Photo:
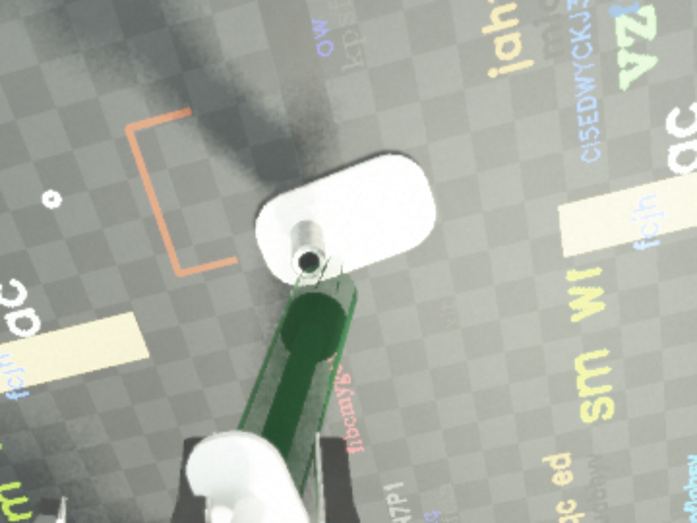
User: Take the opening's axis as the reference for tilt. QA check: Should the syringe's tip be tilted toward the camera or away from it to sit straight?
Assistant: The tip should be tilted 2.1° toward the camera.
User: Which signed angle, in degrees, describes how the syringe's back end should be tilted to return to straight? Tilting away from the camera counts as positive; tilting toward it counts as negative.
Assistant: +2.1°
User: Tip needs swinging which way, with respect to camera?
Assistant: Toward the camera.
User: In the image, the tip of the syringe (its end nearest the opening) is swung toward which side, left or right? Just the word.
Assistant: right
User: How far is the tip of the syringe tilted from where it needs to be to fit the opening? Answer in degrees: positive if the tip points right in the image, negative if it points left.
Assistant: +10.9°
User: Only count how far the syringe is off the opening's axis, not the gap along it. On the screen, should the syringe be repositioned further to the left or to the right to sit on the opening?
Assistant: It should be repositioned further to the left.
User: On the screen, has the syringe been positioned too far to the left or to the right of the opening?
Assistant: It has been positioned too far to the right.
